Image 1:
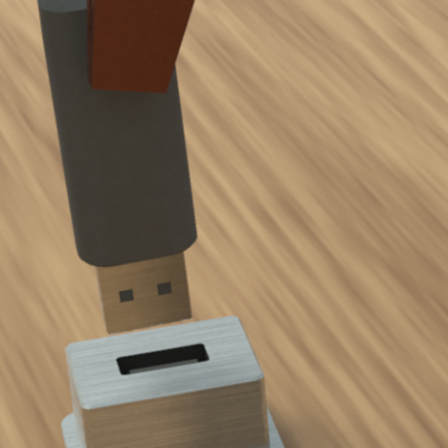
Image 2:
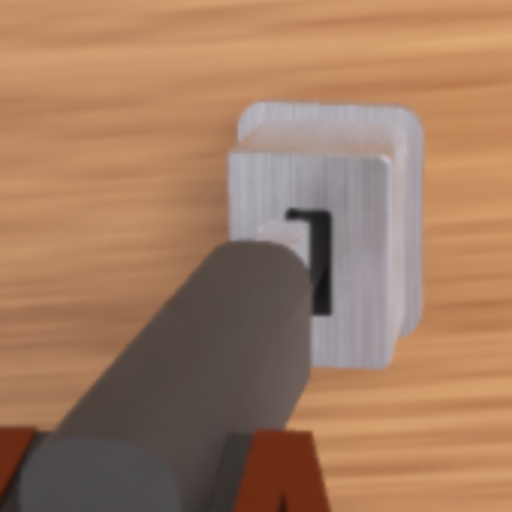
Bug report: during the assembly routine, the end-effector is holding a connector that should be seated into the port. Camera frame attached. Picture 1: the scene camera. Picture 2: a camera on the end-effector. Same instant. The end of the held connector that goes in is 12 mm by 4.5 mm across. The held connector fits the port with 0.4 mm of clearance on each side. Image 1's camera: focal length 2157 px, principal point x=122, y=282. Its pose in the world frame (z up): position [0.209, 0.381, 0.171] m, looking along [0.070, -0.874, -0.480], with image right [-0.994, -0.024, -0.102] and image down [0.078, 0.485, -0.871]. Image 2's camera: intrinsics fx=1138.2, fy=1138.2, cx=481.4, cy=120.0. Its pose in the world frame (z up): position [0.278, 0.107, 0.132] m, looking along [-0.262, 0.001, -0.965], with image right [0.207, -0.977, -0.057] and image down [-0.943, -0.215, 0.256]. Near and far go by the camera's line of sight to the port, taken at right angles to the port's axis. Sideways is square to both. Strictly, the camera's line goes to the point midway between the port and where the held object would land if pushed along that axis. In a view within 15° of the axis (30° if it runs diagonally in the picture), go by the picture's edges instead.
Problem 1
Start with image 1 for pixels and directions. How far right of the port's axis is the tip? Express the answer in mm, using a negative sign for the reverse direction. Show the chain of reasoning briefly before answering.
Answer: Tip at x=147, y=319, port at x=162, y=359
Gap along the axis ≈ 7.1 mm
Pushed straight in, it lands at x=152, y=363
Its miss has a component of 10.1 px left
Scale that way ≈ 7.14 px/mm
Offset = 10.1 / 7.14 = 1.4 mm
=> -1.4
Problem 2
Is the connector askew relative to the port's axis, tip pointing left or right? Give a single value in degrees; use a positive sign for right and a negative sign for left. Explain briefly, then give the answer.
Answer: Tip at x=147, y=319
30 mm back along its center line: x=119, y=125
If it were straight, that would be at x=125, y=122
The difference has a component of 6.3 px left
At about 7.61 px/mm, that's 6.3 / 7.61 = 0.8 mm
Its back end leans asin(0.8 / 30) = 2° that way, so its tip points right
=> 2
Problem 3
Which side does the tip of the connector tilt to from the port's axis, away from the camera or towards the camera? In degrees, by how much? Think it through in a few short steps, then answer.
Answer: If it were straight, the connector would be seen about 60° from end-on
It's seen about 59° from end-on
Its back end leans 60 - 59 = 1° towards the camera, so its tip points away from the camera
=> 1° away
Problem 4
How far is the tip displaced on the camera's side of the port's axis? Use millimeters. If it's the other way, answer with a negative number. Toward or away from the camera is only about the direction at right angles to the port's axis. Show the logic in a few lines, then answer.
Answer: Image 1: tip at x=147, y=319, port at x=162, y=359
Image 2: tip at x=287, y=275, port at x=309, y=263
Let g be the gap along the axis, d the offset away from image 1's camera, and s the offset to the right in image 1
s ≈ -1.4 mm
In image 1 it looks 5.6 mm out along the axis: 0.86 g + 0.51 d = 5.6
In image 2 it looks -1.4 mm across the axis (right is positive): 0.94 d + 0.35 s = -1.4
Solving: g = 7.1 mm, d = -1.0 mm
=> 1.0
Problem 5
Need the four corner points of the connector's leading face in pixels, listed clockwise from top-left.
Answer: x=103, y=319, x=187, y=303, x=193, y=319, x=107, y=335
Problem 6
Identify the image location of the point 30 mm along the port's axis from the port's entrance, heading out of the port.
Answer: x=141, y=167
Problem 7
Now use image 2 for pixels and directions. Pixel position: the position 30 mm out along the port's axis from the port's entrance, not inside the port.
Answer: x=237, y=395
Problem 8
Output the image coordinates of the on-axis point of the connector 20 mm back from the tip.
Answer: x=233, y=357
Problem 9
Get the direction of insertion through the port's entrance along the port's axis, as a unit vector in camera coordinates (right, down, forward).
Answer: [0.06, -0.26, 0.97]
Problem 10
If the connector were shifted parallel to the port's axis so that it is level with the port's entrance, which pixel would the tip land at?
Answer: x=302, y=250
